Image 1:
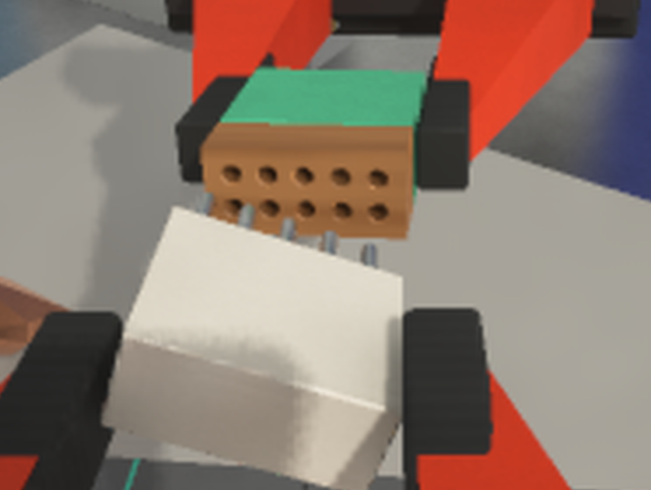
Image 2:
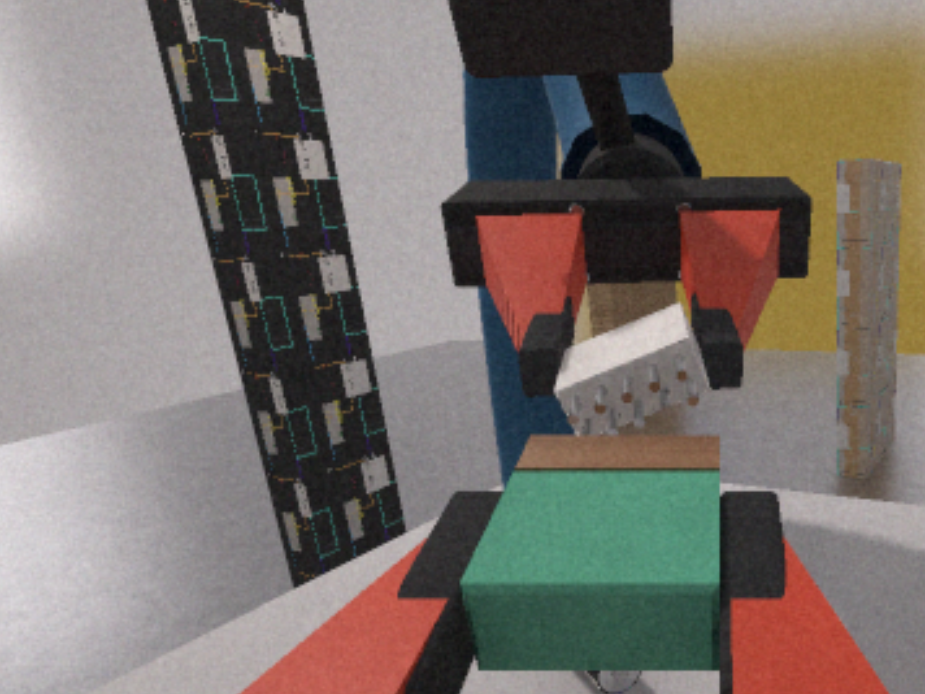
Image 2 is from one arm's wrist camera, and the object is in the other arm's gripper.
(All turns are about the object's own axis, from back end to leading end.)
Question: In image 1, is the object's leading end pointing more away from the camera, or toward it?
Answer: away
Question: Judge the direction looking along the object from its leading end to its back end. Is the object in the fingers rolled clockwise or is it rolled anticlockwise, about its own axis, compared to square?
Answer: anticlockwise
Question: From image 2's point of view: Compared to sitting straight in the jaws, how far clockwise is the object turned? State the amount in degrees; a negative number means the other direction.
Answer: -21
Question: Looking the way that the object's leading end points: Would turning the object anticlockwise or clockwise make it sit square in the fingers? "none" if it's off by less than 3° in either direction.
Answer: anticlockwise
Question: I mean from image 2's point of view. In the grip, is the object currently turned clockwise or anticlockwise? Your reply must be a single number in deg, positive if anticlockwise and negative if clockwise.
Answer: 21
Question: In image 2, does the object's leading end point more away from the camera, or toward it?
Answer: toward
